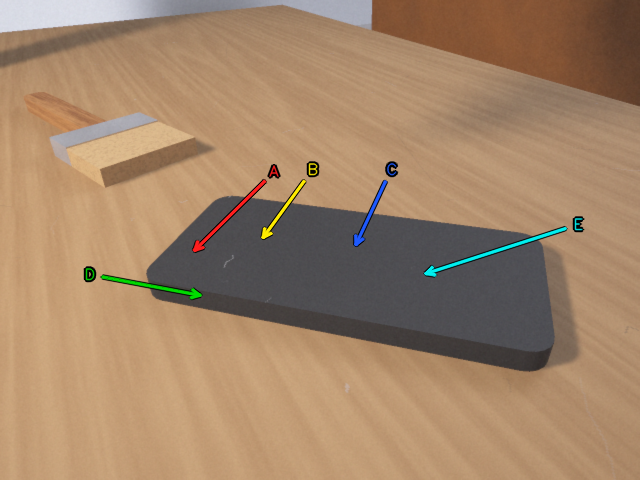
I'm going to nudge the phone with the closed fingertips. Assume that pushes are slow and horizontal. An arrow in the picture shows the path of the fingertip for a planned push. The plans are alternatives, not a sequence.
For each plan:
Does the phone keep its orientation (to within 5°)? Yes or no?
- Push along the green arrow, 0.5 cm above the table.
No
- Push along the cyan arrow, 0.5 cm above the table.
No
